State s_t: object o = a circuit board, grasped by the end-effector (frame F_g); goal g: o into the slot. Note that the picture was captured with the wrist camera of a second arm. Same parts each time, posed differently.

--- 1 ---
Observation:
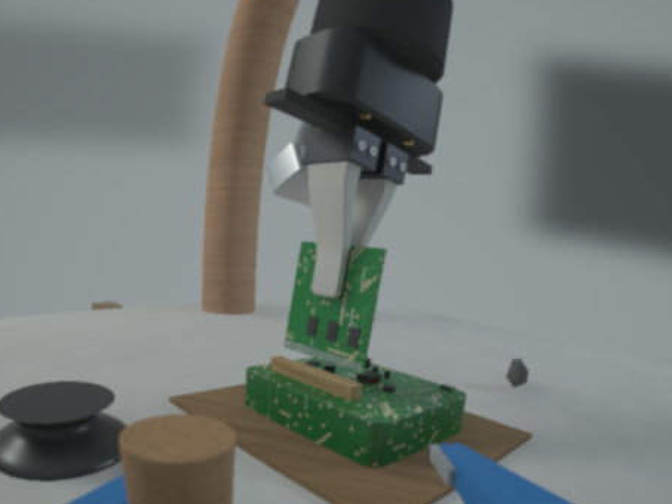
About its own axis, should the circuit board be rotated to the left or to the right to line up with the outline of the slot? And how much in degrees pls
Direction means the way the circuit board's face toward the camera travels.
0°
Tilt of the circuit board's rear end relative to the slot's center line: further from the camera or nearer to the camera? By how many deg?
4° further
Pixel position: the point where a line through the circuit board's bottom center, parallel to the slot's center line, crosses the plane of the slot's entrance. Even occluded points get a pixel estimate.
[319, 371]
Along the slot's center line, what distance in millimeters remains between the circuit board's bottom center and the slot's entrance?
6.7 mm

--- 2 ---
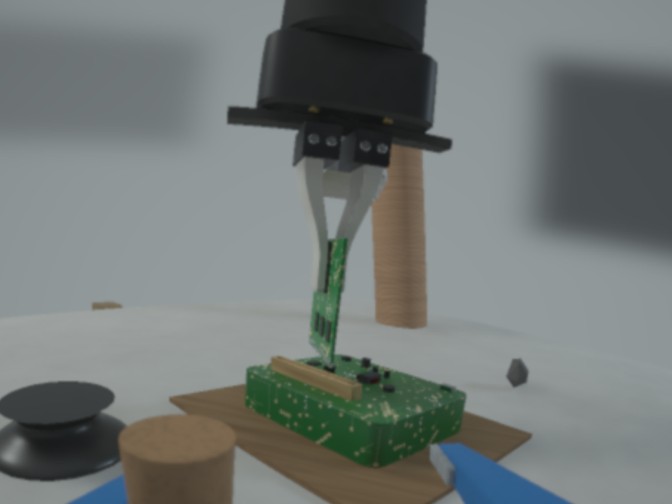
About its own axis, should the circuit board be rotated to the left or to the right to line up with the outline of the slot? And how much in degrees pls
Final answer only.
33° right
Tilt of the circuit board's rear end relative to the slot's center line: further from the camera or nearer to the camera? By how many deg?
1° further
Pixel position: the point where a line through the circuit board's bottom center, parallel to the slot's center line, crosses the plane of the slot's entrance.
[317, 370]
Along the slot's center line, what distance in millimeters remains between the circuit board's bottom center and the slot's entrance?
8.6 mm

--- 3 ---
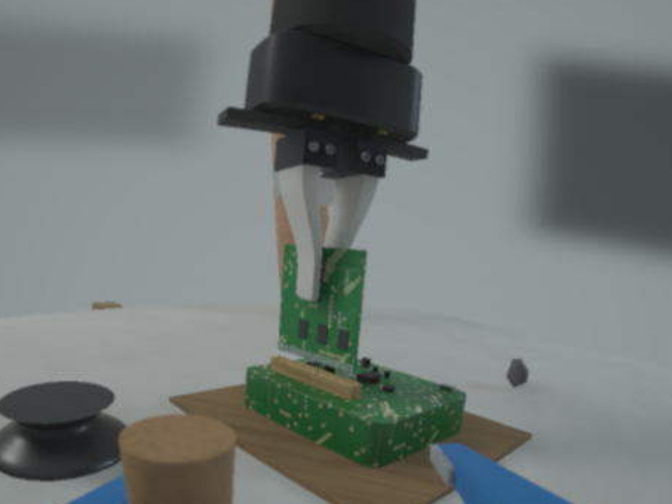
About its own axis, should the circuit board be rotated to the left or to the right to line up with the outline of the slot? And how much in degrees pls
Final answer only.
0°
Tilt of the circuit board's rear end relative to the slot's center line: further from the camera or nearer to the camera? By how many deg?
0°
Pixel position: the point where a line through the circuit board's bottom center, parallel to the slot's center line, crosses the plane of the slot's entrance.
[313, 369]
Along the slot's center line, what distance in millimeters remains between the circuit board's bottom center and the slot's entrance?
4.5 mm

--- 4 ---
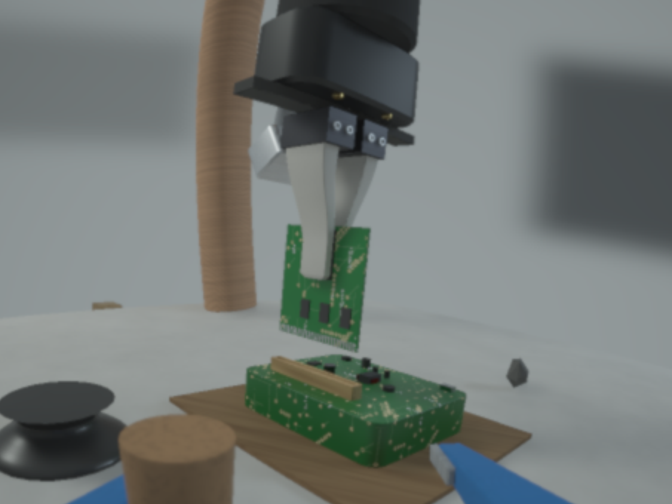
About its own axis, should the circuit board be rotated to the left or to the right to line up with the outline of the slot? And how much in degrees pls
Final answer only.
0°
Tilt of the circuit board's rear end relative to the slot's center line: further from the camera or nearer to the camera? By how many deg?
0°
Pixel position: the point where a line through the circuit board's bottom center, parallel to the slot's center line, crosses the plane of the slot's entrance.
[313, 369]
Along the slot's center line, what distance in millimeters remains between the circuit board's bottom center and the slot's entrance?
14.9 mm

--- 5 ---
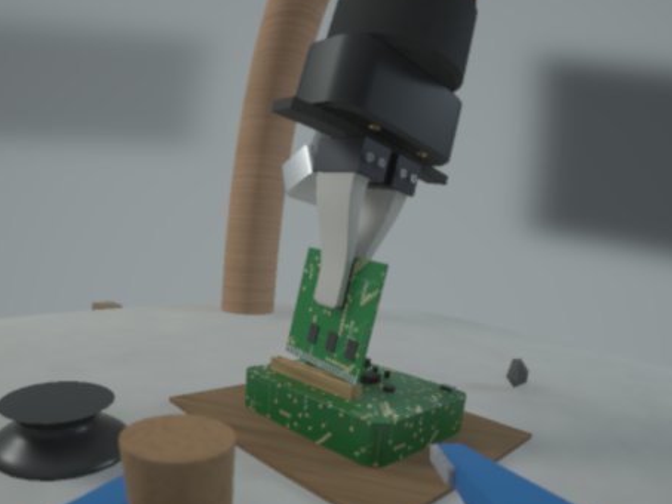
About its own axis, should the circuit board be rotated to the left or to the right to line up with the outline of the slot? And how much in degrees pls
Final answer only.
4° right
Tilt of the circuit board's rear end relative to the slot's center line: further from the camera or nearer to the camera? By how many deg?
1° further
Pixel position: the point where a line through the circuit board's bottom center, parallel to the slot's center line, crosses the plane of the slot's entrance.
[318, 371]
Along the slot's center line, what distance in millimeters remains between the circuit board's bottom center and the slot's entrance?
2.2 mm

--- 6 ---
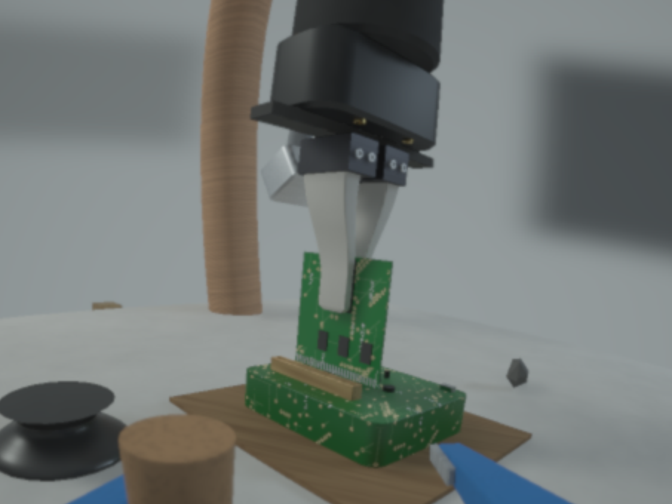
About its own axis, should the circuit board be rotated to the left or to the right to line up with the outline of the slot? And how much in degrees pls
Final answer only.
0°
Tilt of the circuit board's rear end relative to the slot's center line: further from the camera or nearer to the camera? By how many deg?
0°
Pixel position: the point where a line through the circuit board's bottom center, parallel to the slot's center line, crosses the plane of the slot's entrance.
[333, 375]
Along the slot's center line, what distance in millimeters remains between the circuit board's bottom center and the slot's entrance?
1.3 mm

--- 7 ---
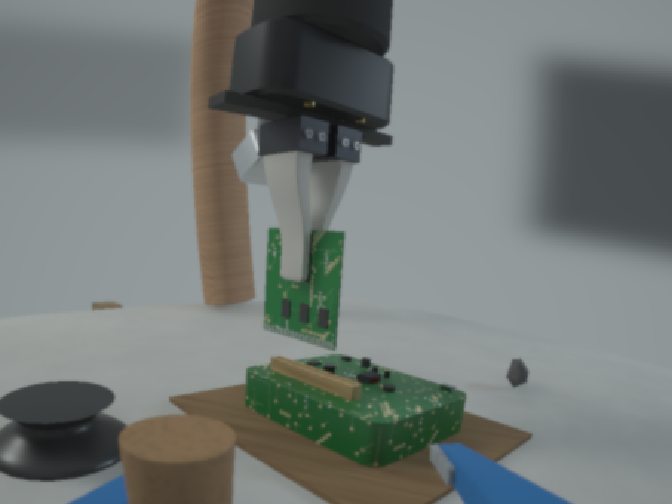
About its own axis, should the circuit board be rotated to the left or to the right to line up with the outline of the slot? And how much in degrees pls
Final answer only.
0°
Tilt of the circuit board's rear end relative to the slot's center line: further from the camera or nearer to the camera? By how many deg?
2° nearer
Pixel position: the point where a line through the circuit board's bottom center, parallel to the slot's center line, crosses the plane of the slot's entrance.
[295, 362]
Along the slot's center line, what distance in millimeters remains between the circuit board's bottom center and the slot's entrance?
12.7 mm

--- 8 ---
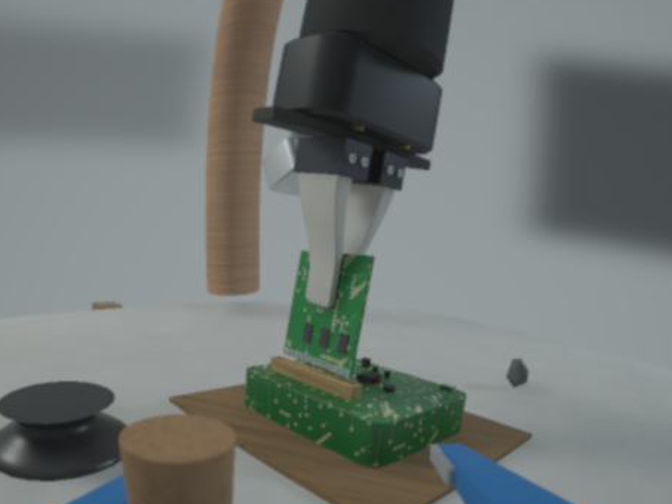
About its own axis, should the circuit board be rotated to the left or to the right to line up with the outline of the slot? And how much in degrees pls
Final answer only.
7° right
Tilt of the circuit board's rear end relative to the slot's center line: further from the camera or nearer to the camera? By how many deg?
6° further
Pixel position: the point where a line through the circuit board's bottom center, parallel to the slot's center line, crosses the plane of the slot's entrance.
[314, 369]
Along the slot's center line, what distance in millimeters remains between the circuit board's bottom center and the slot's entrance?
2.4 mm
